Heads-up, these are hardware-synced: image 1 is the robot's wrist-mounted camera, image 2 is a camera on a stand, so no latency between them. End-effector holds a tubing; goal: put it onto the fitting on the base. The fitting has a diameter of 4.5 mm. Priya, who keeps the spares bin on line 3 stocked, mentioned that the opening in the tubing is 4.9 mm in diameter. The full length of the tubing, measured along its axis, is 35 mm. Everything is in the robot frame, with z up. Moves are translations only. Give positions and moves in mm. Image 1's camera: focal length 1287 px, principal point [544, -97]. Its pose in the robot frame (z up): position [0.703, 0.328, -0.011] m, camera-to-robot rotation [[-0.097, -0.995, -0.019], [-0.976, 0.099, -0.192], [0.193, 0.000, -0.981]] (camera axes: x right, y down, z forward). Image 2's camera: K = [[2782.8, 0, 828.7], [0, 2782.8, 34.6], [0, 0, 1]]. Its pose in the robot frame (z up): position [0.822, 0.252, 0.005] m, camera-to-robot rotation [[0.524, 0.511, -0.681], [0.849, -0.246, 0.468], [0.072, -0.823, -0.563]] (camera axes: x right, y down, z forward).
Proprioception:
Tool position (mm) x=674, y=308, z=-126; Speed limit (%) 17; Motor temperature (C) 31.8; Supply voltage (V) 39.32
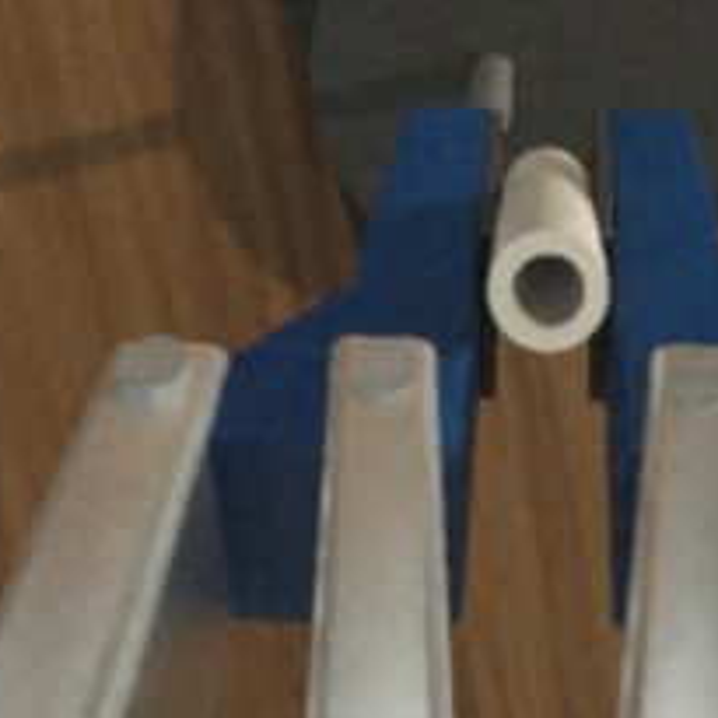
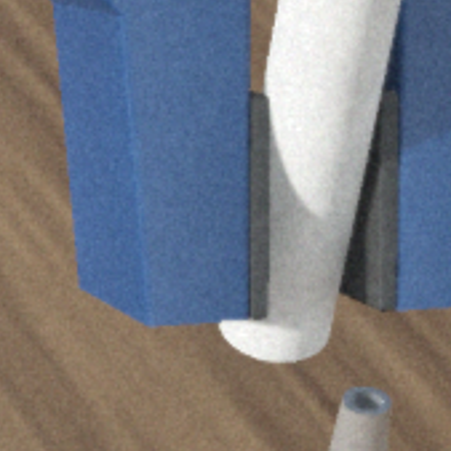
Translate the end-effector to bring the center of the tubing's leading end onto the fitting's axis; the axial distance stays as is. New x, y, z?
x=680, y=313, z=-127
